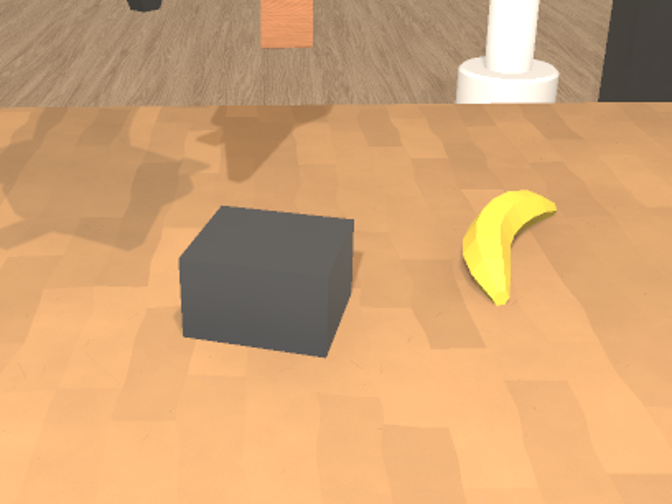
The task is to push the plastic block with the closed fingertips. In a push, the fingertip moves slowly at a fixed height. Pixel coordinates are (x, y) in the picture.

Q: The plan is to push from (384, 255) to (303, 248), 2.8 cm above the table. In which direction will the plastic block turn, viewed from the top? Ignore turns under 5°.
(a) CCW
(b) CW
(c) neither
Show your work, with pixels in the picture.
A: In the picture, it goes mostly left.
The center of mass is at (270, 276). Projected to the push's height, it's at (270, 264).
The push's line passes above the center of mass.
Pushing left, above the center of mass, turns it counterclockwise.
Answer: a
